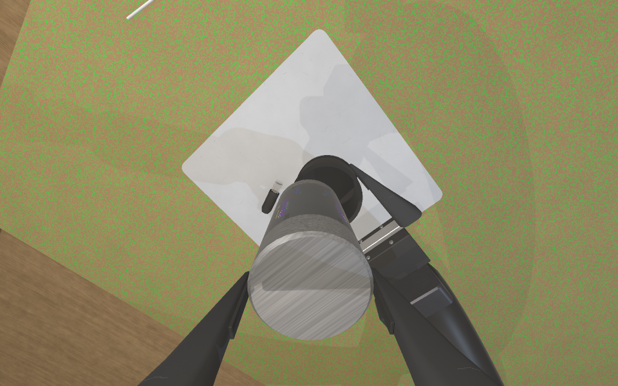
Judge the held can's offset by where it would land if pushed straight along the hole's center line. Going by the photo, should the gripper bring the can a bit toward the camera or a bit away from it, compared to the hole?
A bit toward the camera, 12 mm.
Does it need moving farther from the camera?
No.
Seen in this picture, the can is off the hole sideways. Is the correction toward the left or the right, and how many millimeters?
Toward the right, 15 mm
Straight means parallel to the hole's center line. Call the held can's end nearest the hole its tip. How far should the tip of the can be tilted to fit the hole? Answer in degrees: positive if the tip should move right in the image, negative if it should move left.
+5.4°
